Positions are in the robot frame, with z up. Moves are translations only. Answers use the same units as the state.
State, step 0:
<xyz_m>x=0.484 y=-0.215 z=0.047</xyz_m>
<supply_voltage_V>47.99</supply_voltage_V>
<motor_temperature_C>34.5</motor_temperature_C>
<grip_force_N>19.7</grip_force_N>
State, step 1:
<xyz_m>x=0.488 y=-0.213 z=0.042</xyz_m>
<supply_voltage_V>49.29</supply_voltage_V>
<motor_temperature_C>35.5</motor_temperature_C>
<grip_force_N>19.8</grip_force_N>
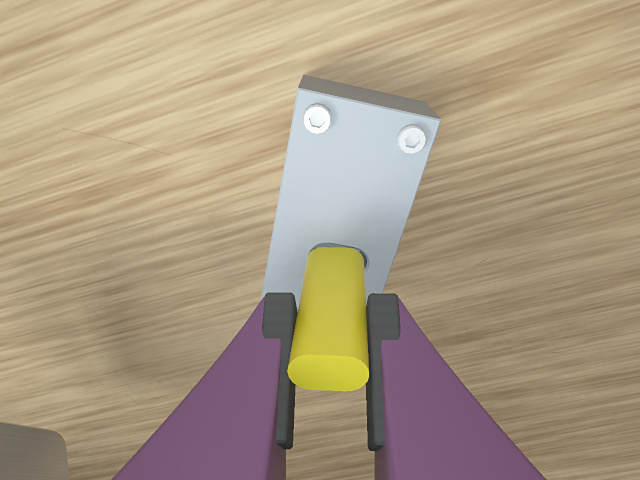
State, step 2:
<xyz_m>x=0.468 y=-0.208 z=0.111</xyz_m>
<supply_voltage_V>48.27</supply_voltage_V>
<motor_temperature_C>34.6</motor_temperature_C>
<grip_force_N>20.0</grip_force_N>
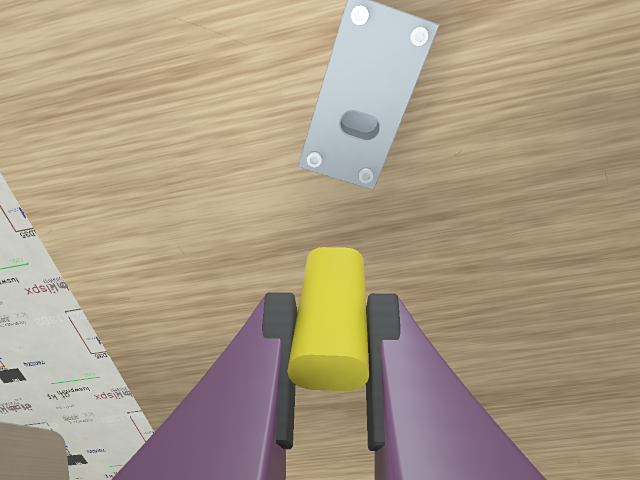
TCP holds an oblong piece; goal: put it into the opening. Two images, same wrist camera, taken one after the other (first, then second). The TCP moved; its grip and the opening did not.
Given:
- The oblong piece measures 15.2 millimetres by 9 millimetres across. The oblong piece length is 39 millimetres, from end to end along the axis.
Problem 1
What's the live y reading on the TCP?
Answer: -0.208 m
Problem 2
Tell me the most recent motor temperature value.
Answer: 34.6 C
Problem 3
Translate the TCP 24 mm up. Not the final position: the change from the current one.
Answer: x=0.000 y=0.000 z=0.024
